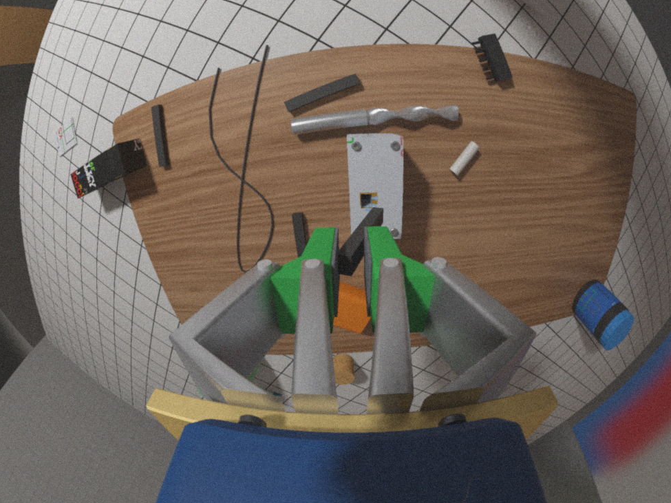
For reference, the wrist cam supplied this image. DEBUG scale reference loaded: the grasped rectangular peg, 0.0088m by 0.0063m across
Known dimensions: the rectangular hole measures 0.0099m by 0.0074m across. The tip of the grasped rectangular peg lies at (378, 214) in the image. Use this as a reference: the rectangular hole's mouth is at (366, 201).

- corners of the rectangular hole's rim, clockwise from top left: (360, 194), (371, 193), (371, 208), (360, 208)
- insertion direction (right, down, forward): [0.03, -0.46, 0.89]
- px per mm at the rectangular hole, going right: 1.5
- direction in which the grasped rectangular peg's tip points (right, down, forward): [0.34, -0.44, 0.83]
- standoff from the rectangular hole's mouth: 28.0 mm
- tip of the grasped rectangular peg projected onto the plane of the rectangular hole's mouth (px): (373, 200)
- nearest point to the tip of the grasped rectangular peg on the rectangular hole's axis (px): (369, 215)
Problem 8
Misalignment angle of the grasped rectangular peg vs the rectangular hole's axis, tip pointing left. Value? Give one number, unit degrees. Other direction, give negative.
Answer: -18
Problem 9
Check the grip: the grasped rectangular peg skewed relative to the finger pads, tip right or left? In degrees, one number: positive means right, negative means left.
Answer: 18
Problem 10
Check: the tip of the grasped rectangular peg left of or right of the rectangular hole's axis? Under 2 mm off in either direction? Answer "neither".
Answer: right
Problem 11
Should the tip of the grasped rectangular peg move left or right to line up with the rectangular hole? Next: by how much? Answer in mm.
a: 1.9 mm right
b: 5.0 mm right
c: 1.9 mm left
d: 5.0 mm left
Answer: d
